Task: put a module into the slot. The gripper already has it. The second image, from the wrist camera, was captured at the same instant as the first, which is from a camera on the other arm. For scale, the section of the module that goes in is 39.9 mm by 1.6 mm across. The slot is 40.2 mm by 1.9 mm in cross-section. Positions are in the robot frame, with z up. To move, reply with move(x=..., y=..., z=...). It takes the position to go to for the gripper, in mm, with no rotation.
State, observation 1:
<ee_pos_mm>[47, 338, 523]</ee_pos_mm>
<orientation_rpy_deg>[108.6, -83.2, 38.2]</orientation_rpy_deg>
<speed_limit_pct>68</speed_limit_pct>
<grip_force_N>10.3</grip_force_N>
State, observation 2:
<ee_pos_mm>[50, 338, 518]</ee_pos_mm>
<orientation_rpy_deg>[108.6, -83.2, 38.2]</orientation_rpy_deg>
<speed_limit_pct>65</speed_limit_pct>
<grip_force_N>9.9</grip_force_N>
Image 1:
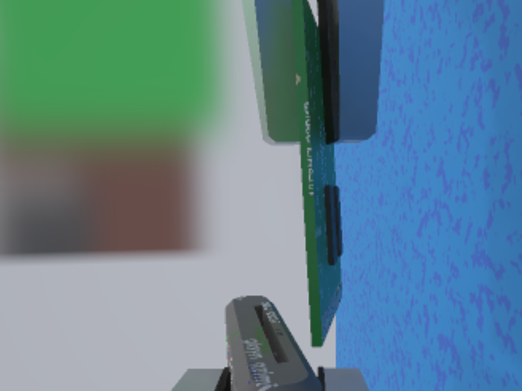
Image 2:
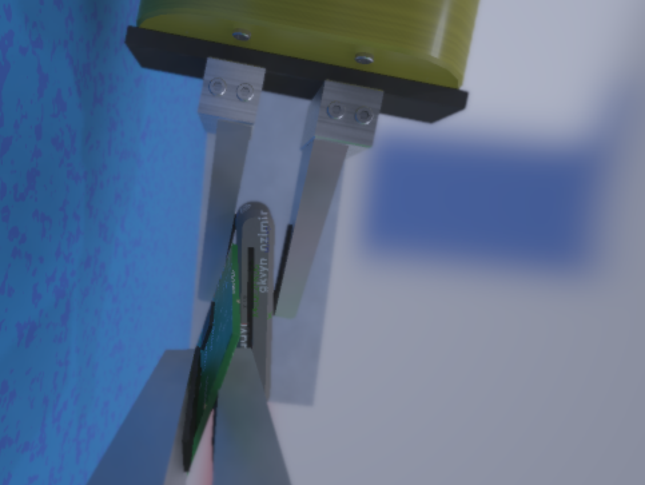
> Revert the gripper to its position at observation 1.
move(x=47, y=338, z=523)
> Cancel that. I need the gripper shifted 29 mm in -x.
move(x=21, y=338, z=518)
